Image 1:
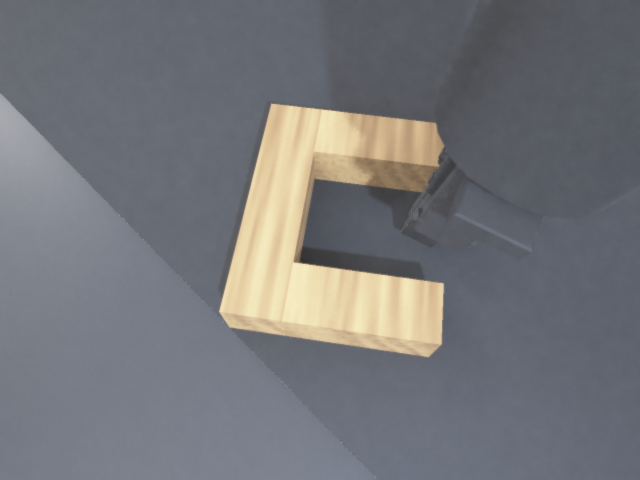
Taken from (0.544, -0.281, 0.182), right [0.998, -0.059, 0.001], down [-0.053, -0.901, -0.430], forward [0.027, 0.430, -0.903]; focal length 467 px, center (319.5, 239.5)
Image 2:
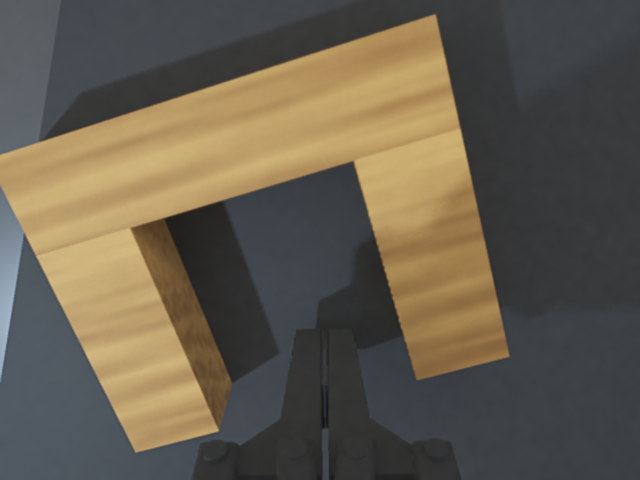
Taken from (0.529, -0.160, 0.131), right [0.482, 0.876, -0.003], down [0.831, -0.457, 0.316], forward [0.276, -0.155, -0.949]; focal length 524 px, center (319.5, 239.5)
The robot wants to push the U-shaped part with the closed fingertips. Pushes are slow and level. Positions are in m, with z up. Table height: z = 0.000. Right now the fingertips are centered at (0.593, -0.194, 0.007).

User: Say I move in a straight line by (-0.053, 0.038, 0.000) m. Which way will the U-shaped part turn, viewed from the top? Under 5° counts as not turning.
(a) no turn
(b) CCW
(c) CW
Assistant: b

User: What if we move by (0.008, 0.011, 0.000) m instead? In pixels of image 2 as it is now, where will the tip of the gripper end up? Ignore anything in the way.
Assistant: (376, 356)

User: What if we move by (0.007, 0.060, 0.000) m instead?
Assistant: (546, 272)

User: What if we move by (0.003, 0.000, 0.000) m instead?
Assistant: (329, 358)

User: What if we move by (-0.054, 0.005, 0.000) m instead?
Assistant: (236, 166)
